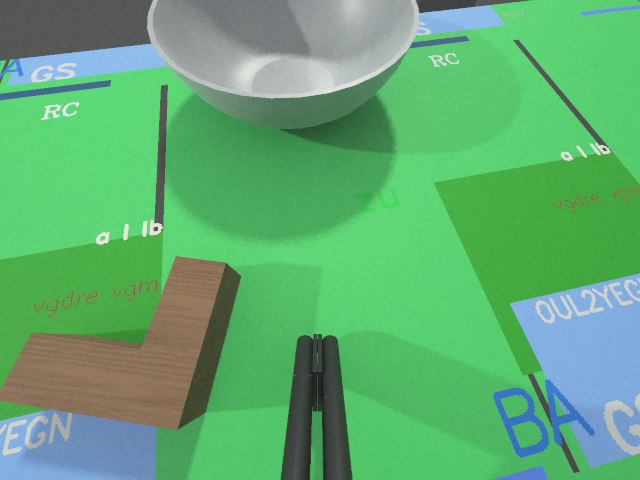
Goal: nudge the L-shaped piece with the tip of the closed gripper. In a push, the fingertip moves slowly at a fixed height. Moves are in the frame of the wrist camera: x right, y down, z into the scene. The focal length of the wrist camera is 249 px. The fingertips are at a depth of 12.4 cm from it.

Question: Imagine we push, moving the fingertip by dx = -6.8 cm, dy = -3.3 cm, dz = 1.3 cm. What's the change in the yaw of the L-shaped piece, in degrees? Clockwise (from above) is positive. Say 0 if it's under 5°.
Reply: -22

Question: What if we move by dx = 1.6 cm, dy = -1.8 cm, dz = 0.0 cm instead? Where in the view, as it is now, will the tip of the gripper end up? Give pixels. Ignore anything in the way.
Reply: [349, 316]

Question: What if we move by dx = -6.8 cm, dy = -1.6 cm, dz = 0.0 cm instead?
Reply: [180, 320]
